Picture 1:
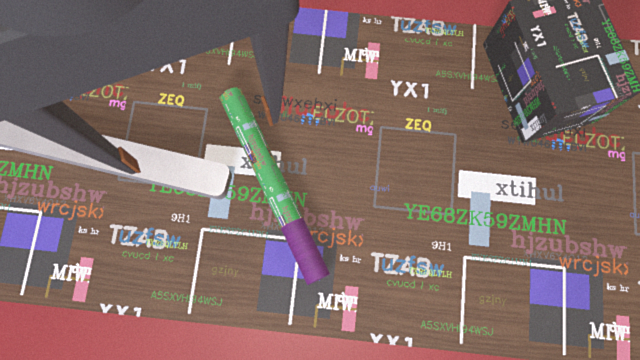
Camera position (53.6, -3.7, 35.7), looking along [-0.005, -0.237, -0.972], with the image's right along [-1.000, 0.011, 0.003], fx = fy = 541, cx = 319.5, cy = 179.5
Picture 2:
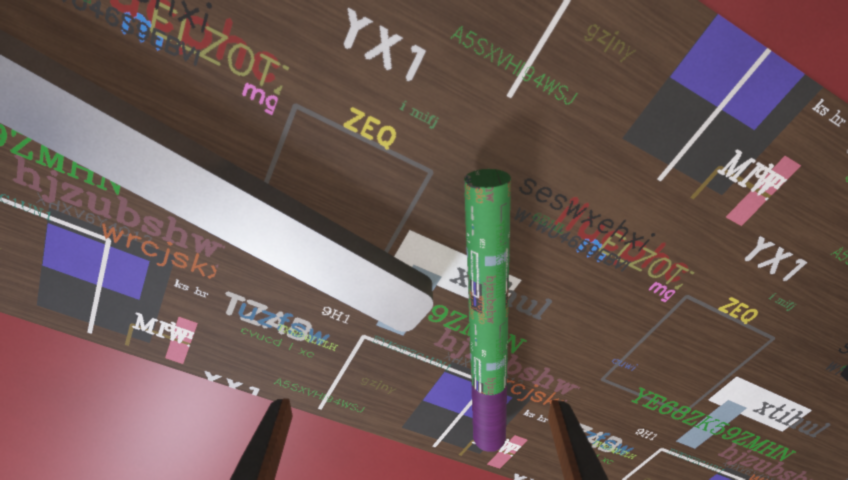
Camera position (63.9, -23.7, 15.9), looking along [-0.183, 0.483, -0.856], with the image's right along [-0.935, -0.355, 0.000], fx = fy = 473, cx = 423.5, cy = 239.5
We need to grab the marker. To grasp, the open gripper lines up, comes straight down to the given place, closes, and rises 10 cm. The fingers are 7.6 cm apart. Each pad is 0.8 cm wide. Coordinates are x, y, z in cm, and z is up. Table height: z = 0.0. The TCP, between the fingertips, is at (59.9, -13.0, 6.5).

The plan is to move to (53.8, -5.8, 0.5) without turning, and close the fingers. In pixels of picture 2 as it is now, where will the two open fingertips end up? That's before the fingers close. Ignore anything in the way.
(409, 428) and (561, 429)

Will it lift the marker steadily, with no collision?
Yes
